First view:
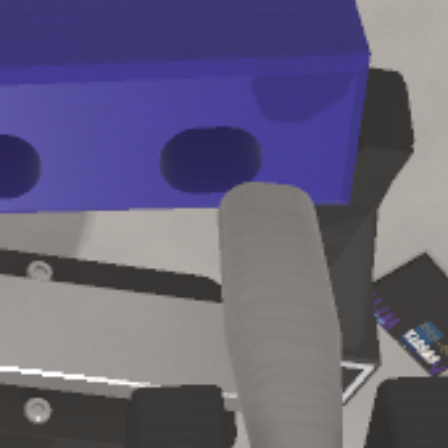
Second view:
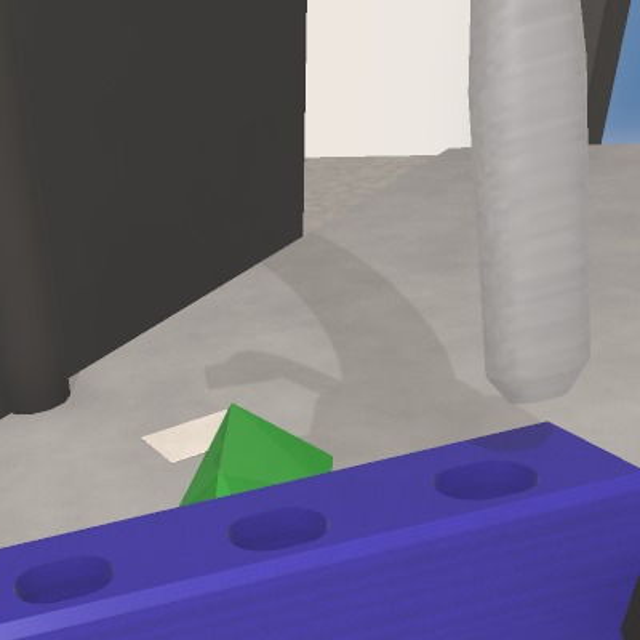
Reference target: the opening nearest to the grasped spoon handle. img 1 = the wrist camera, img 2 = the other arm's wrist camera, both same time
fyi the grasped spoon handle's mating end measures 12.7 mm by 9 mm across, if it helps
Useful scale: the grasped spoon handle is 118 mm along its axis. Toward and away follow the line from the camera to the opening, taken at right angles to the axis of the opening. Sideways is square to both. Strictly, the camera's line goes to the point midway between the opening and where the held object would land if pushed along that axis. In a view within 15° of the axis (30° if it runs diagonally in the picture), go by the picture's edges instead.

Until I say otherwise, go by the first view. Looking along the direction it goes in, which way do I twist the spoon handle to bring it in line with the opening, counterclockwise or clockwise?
Twist it 6° counterclockwise.

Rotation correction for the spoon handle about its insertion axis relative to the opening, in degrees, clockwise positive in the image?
-6

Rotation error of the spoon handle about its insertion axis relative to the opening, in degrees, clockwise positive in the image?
+6

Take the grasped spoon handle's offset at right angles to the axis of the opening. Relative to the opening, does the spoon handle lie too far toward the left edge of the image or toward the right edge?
It lies too far toward the right edge.

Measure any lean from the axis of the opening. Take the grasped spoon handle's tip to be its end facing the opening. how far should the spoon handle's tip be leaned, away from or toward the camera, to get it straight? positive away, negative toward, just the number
-12°
